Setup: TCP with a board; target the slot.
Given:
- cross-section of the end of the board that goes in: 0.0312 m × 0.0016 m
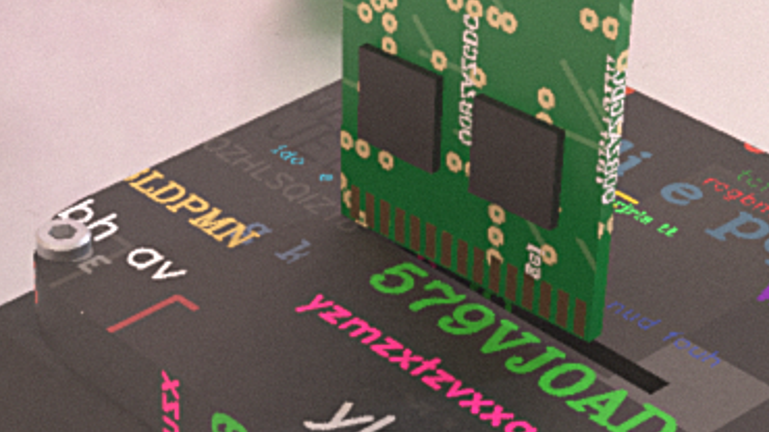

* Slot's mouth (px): (521, 308)
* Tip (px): (464, 273)
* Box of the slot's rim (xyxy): [386, 230, 670, 395]
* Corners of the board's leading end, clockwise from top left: (340, 215), (352, 209), (601, 337), (588, 344)
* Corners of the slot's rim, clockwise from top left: (386, 240), (405, 230), (670, 383), (650, 395)
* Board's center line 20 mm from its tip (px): (474, 77)
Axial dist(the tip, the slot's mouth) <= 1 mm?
Yes
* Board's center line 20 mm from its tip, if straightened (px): (483, 81)
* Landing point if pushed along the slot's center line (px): (463, 281)
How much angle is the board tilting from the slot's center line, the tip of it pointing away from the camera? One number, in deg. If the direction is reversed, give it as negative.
-2
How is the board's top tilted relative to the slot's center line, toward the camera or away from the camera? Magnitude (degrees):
Away, 2°
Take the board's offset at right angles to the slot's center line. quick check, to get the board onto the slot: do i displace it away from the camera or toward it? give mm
toward the camera, 3.6 mm
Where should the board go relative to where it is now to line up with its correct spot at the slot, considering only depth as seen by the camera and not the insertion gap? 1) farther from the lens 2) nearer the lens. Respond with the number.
2
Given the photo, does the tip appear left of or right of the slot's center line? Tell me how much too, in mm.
Left, 5.4 mm
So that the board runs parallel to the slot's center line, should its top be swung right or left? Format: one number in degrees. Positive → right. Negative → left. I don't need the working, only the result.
2
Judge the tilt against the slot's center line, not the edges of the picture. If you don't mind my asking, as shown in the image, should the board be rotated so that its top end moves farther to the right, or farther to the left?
Its top end should move 2° farther to the right.
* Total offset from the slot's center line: 6.5 mm
